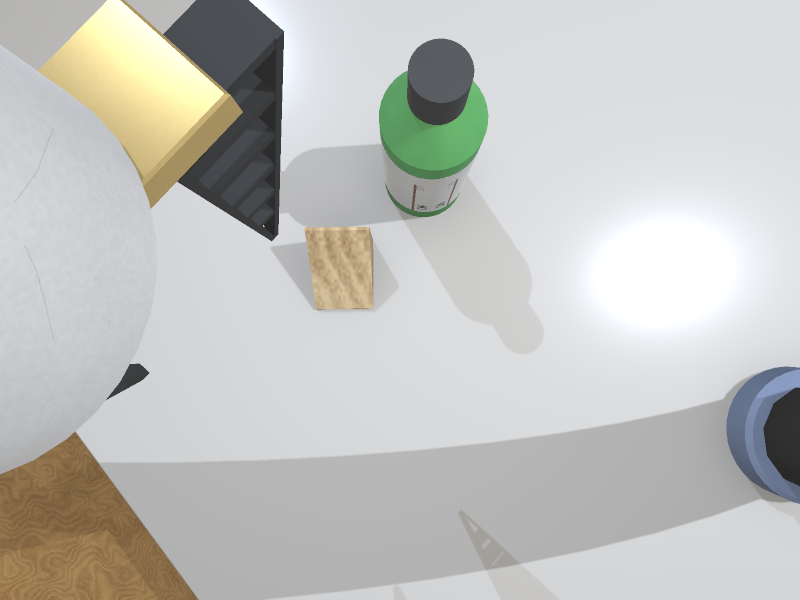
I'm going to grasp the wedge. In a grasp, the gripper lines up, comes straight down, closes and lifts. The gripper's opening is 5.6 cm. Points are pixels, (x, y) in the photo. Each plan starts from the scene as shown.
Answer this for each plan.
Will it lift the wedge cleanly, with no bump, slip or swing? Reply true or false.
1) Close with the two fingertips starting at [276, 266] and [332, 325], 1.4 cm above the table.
false
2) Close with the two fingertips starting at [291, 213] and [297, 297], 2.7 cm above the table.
false
